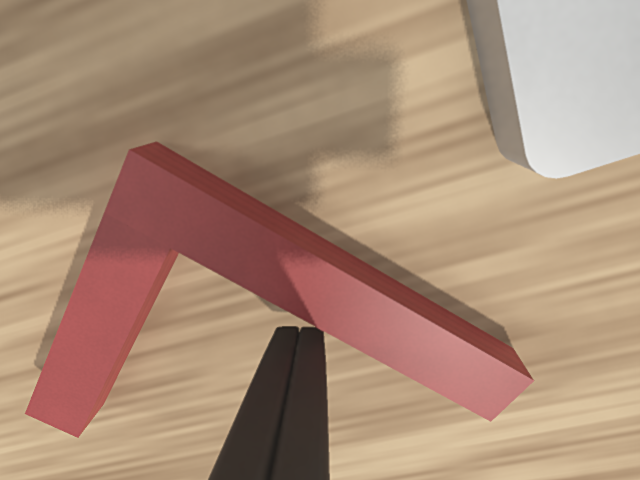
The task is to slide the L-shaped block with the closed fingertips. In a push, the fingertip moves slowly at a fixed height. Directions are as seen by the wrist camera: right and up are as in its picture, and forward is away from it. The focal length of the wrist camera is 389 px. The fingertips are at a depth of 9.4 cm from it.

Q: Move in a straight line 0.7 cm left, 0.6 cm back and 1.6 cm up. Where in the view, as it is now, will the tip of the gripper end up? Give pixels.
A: [267, 267]

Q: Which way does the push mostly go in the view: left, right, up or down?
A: up

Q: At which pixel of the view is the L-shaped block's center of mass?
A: [236, 303]

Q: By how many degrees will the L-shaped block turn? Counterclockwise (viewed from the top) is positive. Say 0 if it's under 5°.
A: 11

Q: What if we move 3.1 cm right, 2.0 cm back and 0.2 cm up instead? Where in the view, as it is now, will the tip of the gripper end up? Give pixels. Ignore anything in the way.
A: [459, 348]

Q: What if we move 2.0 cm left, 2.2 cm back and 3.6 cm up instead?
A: [185, 168]

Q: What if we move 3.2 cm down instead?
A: [300, 464]

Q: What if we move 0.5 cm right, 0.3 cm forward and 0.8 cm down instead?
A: [321, 361]
